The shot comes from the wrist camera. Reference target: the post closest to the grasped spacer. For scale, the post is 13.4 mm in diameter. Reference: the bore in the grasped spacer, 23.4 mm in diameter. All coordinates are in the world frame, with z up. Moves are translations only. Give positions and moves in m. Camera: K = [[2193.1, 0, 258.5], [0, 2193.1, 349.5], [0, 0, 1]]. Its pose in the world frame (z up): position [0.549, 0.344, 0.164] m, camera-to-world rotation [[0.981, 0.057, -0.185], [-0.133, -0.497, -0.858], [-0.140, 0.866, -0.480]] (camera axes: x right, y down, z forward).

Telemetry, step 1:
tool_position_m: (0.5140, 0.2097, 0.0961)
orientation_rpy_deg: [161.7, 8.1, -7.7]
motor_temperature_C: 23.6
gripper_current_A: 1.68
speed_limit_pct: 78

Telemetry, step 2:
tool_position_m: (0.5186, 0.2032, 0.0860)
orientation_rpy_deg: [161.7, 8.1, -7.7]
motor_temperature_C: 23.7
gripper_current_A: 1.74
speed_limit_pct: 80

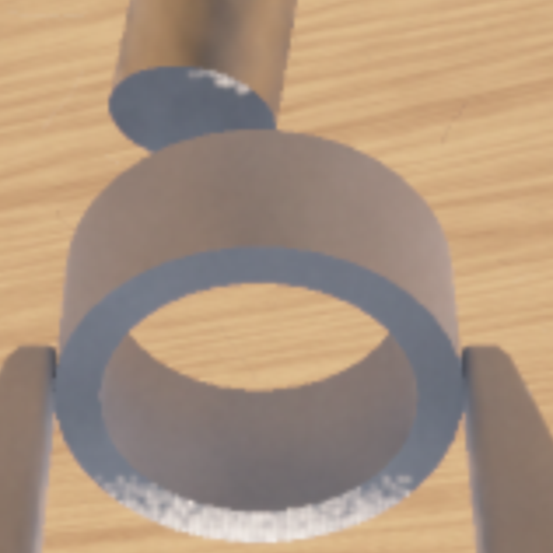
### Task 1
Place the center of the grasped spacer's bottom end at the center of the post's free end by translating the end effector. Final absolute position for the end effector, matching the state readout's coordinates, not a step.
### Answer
(0.5123, 0.2085, 0.0744)

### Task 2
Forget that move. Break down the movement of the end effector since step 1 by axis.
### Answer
(0.0046, -0.0065, -0.0101)
